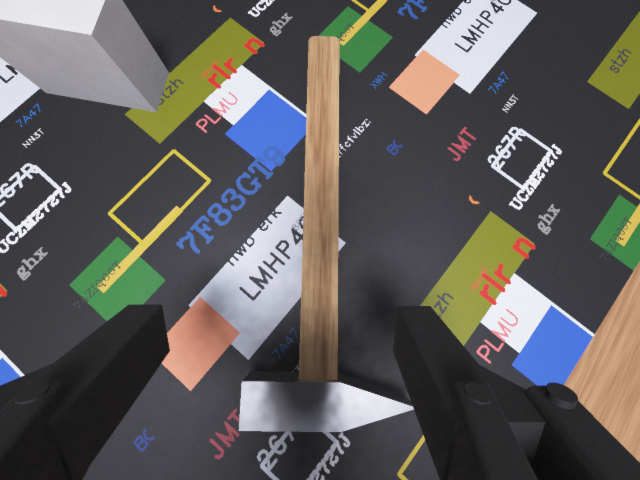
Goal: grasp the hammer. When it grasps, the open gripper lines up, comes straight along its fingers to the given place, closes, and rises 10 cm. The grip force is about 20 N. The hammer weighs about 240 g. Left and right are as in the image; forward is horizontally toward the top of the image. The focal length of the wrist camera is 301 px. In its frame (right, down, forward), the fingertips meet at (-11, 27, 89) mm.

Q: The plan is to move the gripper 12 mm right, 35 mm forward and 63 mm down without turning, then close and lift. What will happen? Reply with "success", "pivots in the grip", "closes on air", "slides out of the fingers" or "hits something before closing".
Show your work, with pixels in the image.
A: Open fingertips: (254, 249) and (383, 250)
Their height above the table: 13 mm
Way in: clear.
The fingers overlap it by 7 mm from their tips.
Width at the pads: 18 mm
Once gripped, the pads press on it head-on.
Weight: about 240 g
Center of mass: (313, 367)
The pads can hold that.
Answer: success

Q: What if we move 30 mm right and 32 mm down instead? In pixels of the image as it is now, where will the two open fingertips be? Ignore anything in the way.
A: (278, 321) and (447, 322)

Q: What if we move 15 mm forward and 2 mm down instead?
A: (175, 277) and (391, 279)
